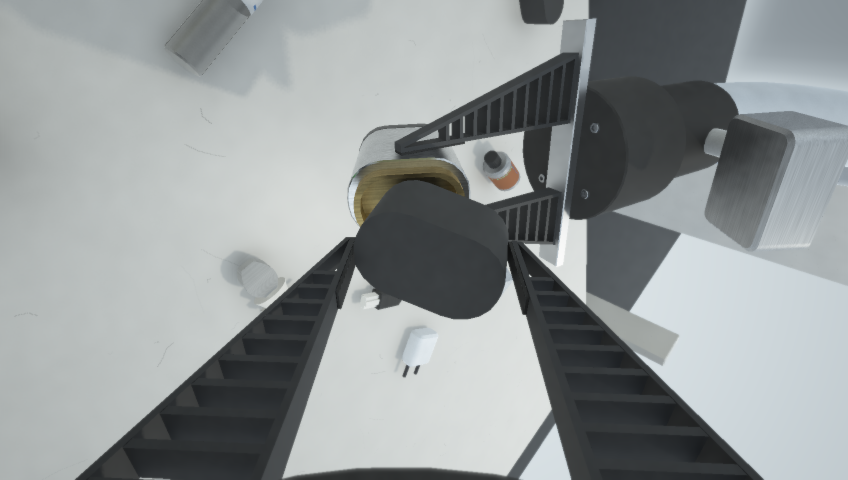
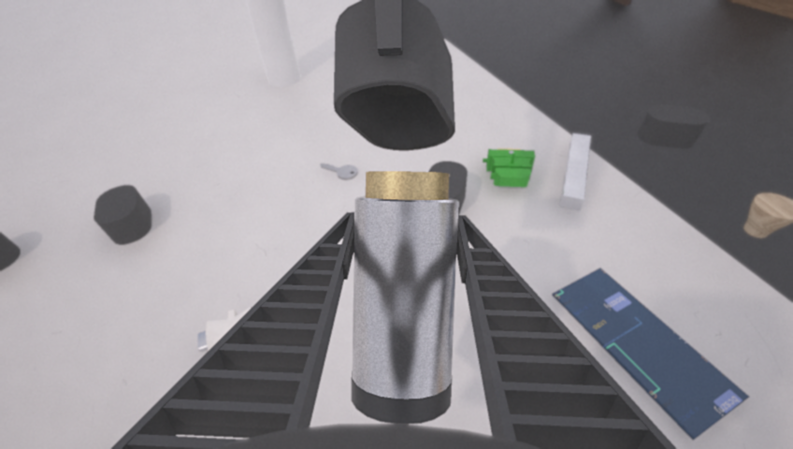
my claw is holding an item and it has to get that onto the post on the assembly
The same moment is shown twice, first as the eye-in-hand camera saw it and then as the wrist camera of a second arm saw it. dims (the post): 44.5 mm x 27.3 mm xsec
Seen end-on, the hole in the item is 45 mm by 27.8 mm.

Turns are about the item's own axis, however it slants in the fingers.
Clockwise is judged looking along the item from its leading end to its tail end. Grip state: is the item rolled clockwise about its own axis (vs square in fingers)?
No

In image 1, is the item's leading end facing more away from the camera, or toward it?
Away

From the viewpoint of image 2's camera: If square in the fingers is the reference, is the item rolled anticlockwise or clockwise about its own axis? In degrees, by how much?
Anticlockwise, 17 degrees

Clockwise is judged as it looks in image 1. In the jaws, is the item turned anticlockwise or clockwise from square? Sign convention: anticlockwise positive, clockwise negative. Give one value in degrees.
-17

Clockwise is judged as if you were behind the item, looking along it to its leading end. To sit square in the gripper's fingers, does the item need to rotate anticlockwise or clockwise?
Anticlockwise
